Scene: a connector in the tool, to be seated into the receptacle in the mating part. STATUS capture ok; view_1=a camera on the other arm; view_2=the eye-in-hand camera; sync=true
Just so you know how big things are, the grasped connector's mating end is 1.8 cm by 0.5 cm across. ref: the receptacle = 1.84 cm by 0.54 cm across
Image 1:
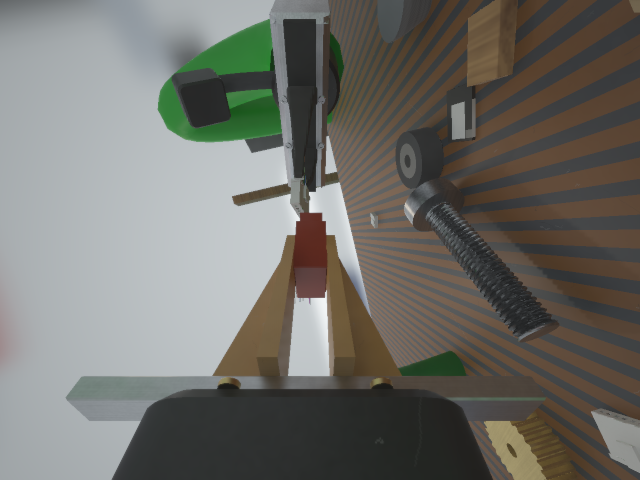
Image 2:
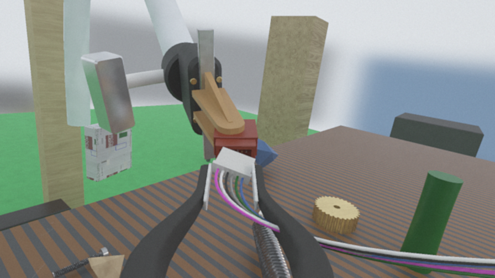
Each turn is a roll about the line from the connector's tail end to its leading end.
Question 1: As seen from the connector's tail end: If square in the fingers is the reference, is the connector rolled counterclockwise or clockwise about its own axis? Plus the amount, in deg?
14° clockwise
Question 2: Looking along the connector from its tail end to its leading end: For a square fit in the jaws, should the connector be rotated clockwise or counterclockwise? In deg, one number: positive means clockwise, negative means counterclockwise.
-14
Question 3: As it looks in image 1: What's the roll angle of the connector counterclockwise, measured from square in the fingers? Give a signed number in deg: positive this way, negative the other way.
14
